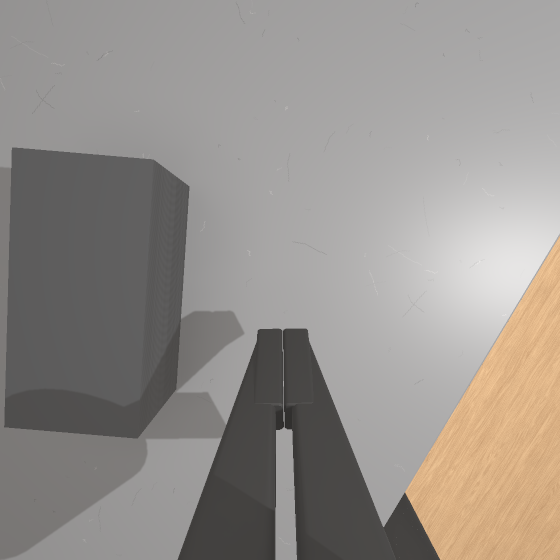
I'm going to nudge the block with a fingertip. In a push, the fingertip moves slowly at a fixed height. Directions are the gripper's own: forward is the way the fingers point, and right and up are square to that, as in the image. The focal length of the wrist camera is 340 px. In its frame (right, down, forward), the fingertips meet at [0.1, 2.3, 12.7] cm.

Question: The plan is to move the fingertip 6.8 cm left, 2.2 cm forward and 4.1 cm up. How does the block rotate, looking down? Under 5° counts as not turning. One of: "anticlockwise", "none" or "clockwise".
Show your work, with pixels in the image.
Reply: The push goes from [282, 340] to [94, 217].
In the image, it goes mostly left.
The center of mass is at [109, 290]. Projected to the push's height, it's at [93, 293].
The push's line passes above the center of mass.
Pushing left, above the center of mass, turns it counterclockwise.
Answer: anticlockwise

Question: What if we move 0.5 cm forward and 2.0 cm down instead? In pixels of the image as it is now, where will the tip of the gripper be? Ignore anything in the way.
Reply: [283, 367]
